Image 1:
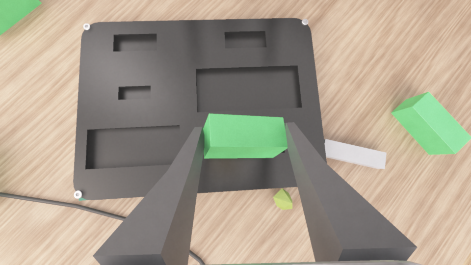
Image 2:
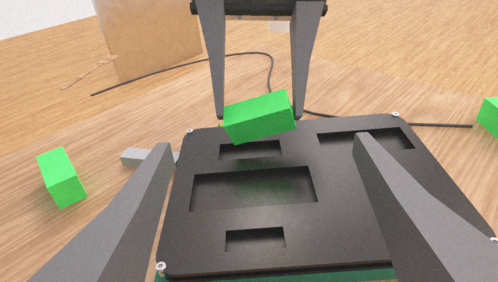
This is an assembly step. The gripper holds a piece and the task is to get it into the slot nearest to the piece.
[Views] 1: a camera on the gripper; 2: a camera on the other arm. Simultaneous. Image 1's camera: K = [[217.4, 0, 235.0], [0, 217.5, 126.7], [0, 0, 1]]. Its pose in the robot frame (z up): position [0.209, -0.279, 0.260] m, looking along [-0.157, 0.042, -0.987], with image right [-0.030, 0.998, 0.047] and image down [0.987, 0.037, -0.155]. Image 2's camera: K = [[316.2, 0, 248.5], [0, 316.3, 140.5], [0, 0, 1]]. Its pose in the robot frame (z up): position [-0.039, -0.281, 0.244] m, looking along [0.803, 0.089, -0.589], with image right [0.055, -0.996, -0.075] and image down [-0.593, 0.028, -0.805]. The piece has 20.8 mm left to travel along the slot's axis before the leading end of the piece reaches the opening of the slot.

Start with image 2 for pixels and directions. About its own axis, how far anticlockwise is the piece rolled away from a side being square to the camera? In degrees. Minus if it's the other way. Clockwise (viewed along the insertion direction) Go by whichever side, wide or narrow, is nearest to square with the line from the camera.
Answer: -12
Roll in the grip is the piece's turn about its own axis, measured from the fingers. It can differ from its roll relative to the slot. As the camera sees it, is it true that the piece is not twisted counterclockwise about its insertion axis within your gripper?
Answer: No
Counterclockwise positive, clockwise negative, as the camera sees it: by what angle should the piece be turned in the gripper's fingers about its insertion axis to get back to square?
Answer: -4°
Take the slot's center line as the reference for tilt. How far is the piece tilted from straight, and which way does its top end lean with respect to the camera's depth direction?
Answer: 15 degrees, top end toward the camera
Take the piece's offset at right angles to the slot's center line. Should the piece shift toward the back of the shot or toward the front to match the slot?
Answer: Toward the front
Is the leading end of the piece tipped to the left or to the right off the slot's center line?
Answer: Right
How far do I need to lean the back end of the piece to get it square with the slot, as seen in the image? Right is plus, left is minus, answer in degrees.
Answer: 15°
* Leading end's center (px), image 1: (238, 143)
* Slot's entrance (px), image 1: (252, 140)
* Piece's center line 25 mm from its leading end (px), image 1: (249, 131)
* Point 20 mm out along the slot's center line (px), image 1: (255, 138)
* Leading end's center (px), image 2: (263, 127)
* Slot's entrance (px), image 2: (249, 149)
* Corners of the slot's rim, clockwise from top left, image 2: (219, 144), (279, 139), (282, 155), (218, 160)
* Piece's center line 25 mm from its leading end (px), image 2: (255, 108)
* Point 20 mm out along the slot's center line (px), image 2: (248, 131)
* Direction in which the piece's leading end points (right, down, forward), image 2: [0.32, 0.58, 0.75]
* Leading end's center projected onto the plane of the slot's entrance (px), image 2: (264, 145)
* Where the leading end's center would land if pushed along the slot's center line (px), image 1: (237, 145)
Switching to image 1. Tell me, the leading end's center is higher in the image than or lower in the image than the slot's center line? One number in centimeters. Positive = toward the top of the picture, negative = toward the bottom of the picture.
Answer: -0.47
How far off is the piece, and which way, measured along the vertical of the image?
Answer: 4.7 mm toward the bottom
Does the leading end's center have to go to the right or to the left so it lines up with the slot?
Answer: Right
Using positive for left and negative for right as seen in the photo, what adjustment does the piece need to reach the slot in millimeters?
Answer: -13.7 mm
